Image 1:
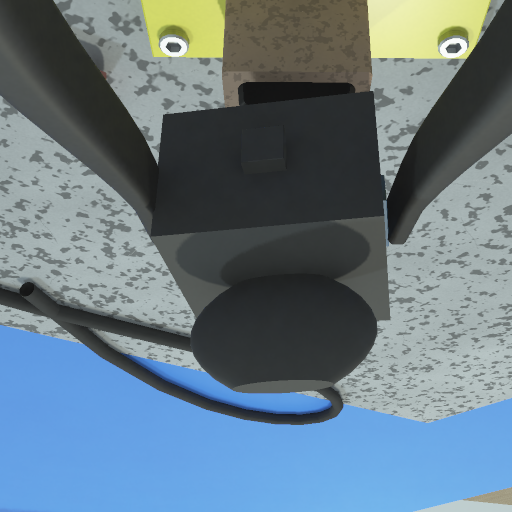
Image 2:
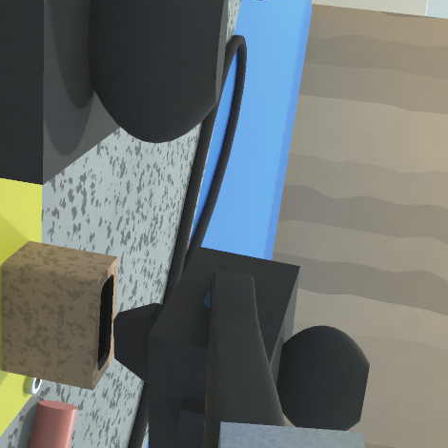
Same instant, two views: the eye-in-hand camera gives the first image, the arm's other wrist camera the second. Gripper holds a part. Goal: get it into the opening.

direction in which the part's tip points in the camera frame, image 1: [0.00, -0.87, 0.50]
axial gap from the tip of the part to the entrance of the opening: 0.28 cm
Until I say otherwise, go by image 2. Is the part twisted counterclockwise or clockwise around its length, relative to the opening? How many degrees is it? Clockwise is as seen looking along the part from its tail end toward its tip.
counterclockwise, 9 degrees
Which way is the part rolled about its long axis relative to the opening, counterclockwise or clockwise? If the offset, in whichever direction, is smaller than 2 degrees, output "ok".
counterclockwise
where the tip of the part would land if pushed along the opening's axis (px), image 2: x=105, y=333
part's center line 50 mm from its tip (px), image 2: x=333, y=385
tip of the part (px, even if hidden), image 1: x=281, y=108
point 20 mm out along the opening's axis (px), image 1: x=296, y=183
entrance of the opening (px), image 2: x=105, y=322
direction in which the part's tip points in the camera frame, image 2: [-0.96, -0.16, 0.23]
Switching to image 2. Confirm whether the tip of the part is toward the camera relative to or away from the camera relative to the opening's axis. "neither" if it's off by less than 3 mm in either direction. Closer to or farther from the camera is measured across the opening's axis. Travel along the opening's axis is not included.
neither
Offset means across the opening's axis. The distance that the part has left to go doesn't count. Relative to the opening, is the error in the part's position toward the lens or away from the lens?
Away from the lens
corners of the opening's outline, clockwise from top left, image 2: x=112, y=276, x=108, y=353, x=98, y=369, x=102, y=289
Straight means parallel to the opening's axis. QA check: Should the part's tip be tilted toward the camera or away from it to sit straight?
The tip should be tilted 3° toward the camera.
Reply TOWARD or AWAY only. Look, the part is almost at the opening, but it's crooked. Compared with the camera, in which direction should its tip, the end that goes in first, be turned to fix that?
TOWARD
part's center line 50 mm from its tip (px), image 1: x=282, y=346
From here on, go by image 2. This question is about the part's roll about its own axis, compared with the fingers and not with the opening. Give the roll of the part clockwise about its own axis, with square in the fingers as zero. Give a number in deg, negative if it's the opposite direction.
-9
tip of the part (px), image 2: x=116, y=335
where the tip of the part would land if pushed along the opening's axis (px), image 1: x=281, y=97
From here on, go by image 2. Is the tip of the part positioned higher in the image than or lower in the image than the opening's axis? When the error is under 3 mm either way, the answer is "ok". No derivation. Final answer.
ok
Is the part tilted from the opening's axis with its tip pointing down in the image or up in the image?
up
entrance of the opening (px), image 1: x=296, y=97
